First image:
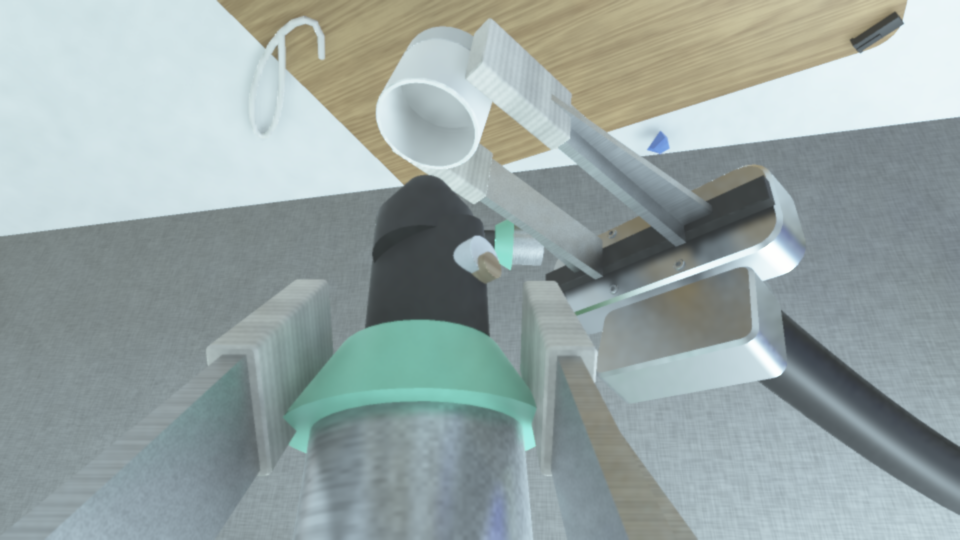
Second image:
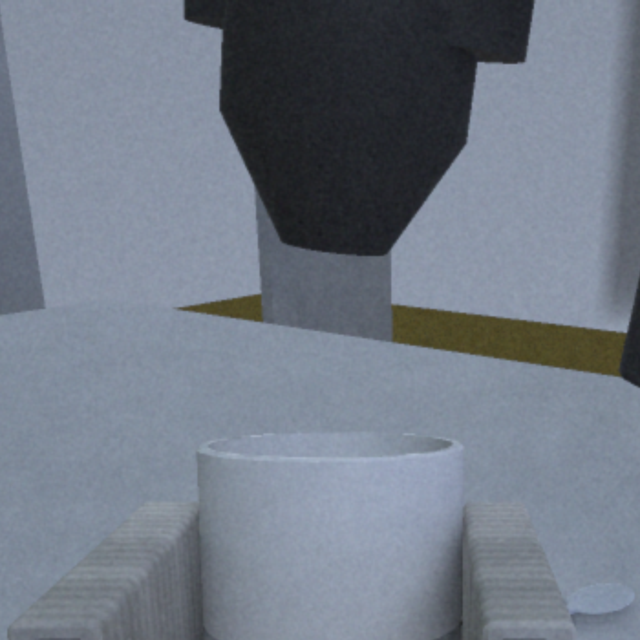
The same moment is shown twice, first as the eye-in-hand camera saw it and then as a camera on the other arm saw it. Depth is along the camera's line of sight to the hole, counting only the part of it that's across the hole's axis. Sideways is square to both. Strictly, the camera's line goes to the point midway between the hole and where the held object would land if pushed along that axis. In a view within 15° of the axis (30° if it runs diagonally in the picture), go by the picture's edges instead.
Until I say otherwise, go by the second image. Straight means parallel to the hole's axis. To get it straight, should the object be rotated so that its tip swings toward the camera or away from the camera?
Toward the camera
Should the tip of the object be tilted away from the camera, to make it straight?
No
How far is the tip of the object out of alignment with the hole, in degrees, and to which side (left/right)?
6 degrees, left
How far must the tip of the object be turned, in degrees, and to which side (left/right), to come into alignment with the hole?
6 degrees, right
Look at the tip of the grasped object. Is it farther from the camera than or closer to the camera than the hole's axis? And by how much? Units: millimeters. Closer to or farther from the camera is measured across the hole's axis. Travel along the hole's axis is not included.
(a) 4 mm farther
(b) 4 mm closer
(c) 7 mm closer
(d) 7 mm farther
c
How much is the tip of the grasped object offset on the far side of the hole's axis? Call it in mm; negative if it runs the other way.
-7
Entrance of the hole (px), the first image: (427, 127)
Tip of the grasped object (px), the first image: (427, 190)
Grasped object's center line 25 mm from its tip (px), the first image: (424, 257)
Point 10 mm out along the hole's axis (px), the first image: (418, 147)
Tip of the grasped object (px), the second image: (334, 247)
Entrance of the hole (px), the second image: (332, 443)
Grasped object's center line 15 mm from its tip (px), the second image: (346, 112)
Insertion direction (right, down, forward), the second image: [0.00, 0.99, 0.15]
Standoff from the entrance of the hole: 24 mm
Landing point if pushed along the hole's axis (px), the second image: (337, 449)
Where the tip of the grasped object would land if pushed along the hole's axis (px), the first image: (446, 139)
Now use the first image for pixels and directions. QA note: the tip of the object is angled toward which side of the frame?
Left
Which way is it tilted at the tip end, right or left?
left
